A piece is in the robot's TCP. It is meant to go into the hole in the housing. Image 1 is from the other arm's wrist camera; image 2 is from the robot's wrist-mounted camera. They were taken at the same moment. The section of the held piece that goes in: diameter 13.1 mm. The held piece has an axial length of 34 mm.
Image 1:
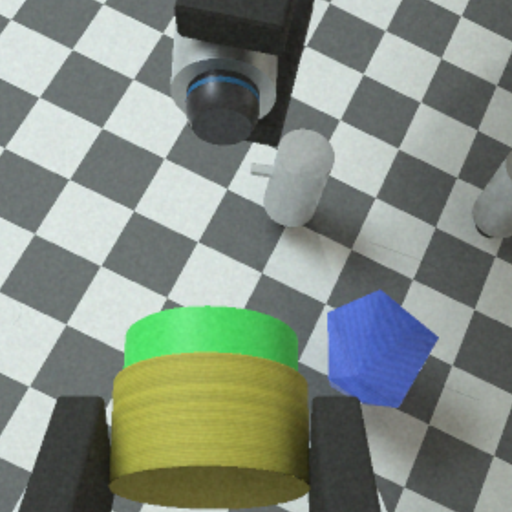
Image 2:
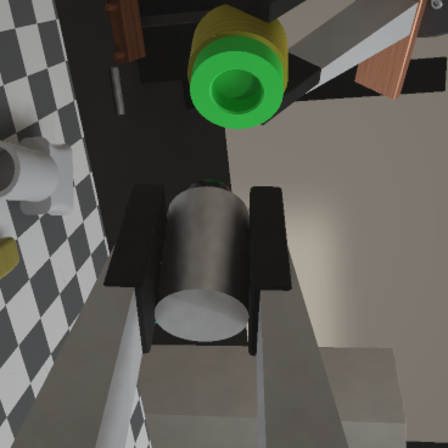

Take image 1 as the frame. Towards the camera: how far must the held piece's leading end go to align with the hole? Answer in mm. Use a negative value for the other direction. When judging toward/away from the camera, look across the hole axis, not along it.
4.5
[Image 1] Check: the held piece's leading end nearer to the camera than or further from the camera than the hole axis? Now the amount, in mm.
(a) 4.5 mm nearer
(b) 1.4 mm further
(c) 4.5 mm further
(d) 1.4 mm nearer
c
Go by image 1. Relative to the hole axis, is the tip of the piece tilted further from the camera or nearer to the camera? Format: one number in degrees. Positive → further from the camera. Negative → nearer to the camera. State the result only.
2
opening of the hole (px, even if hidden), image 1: (211, 342)
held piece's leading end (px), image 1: (221, 127)
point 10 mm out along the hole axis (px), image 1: (212, 285)
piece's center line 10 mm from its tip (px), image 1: (224, 78)
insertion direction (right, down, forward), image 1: [0.00, 0.97, -0.25]
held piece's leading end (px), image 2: (209, 195)
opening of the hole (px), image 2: (236, 92)
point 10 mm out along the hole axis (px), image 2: (234, 114)
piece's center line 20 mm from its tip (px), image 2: (205, 260)
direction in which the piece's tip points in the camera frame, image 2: [0.02, -0.74, 0.68]
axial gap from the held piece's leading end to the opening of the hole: 42.7 mm
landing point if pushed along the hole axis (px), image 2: (221, 89)
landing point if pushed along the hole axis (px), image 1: (219, 353)
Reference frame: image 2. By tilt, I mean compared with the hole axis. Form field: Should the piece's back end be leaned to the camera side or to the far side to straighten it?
The back end should be leaned 2° to the far side.
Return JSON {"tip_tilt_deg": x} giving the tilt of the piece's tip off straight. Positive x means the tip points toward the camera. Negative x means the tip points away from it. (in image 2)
{"tip_tilt_deg": -2}
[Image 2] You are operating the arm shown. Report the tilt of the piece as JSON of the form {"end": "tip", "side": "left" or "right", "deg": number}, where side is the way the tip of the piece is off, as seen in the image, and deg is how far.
{"end": "tip", "side": "left", "deg": 2}
